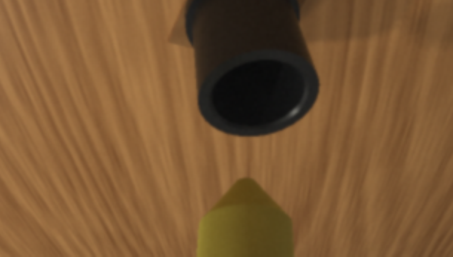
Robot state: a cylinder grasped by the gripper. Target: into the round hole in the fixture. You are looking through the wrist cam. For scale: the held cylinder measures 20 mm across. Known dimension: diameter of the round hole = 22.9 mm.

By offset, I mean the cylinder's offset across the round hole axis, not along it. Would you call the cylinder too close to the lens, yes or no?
No
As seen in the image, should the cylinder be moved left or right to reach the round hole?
Right
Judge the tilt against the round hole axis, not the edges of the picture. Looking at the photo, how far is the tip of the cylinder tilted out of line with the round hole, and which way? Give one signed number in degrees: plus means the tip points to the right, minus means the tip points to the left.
6.5°
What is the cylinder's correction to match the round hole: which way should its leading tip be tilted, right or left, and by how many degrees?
Left, 6.5 degrees
